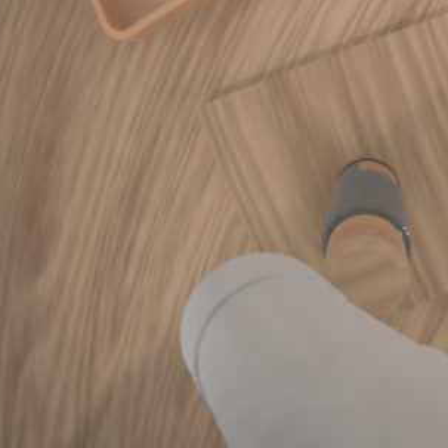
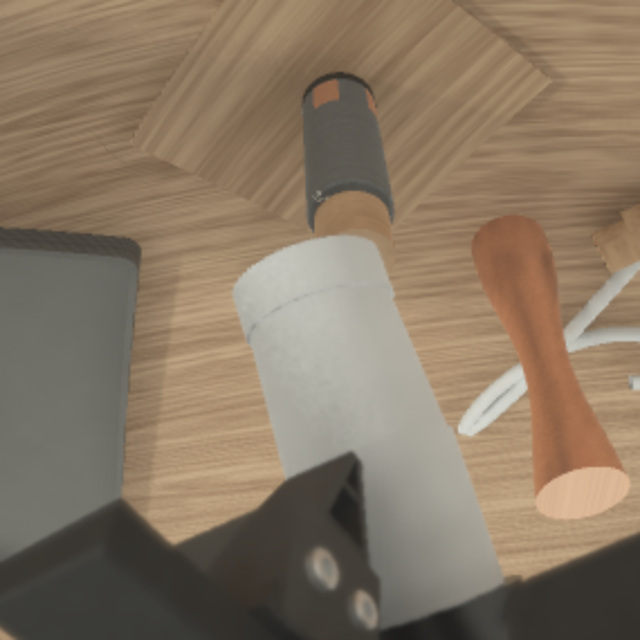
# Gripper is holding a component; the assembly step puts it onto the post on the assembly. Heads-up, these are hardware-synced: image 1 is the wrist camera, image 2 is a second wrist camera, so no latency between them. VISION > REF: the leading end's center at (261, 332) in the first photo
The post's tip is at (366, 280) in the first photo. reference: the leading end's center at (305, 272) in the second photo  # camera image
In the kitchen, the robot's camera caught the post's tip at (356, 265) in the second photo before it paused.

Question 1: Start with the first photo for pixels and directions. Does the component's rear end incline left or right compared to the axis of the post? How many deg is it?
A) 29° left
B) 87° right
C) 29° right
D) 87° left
C

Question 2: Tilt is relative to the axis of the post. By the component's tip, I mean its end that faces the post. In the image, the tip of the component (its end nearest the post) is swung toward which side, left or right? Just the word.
left

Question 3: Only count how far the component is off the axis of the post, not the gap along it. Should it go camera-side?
Yes.

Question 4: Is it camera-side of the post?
No.
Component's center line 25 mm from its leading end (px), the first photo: (333, 417)
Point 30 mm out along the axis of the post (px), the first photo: (368, 366)
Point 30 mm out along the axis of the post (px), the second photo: (369, 373)
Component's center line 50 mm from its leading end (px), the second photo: (396, 542)
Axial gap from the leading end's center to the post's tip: 17 mm
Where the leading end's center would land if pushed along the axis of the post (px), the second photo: (302, 216)
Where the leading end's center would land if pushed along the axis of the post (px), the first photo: (276, 289)

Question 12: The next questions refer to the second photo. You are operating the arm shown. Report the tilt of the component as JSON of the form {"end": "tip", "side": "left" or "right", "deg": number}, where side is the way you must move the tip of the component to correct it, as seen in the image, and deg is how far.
{"end": "tip", "side": "right", "deg": 13}

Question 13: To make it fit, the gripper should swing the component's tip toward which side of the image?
Right

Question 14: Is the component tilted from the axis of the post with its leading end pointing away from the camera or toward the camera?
Toward

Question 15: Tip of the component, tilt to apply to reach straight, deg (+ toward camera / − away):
-27°
